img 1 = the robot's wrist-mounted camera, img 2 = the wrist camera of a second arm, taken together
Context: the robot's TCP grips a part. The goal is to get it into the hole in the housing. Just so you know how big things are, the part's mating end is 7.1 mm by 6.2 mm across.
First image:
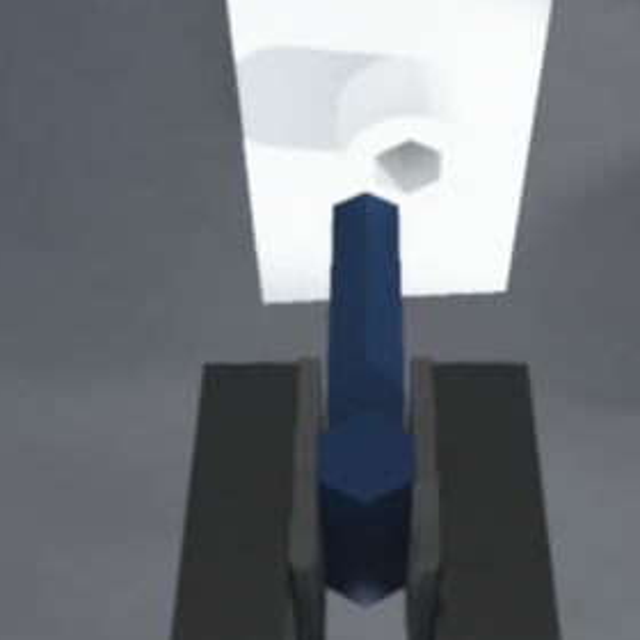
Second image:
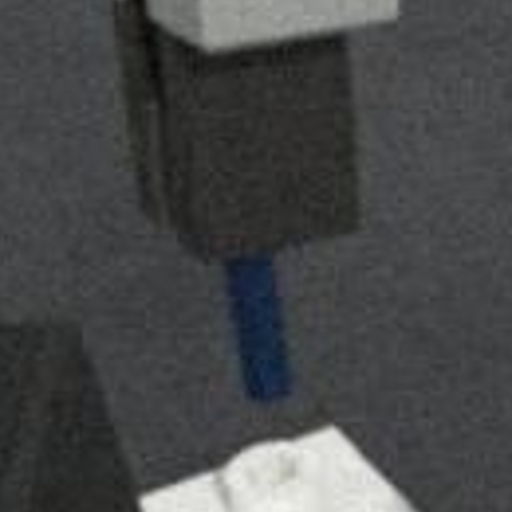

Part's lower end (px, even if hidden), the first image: [365, 215]
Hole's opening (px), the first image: [408, 168]
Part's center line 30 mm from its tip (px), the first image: [365, 501]
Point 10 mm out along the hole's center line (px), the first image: [417, 244]
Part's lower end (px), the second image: [270, 393]
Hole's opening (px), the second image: [273, 470]
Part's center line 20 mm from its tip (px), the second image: [249, 261]
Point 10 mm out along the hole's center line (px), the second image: [263, 409]
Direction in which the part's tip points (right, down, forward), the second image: [0.05, 0.88, 0.47]
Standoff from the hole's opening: 8.8 mm
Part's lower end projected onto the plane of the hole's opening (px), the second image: [278, 446]
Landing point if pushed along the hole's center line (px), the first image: [359, 147]
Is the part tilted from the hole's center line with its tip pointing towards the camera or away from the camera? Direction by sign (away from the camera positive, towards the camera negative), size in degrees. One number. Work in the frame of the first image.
2
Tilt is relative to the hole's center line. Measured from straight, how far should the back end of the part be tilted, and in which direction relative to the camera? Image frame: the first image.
2°, away from the camera
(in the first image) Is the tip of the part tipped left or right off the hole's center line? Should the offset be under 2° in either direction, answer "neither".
Right
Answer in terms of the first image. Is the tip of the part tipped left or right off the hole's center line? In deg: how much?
Right, 4°
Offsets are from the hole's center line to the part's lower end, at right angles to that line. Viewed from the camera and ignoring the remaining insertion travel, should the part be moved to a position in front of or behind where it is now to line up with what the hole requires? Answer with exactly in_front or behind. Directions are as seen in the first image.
behind
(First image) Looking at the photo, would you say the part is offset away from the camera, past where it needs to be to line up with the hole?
No
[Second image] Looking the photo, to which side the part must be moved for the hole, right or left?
Left
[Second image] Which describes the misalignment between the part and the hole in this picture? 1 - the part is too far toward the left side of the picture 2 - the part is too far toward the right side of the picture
2
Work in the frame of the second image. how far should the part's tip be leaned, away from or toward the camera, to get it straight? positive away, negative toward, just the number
+4°
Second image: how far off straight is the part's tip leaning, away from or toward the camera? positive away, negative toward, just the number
-4°
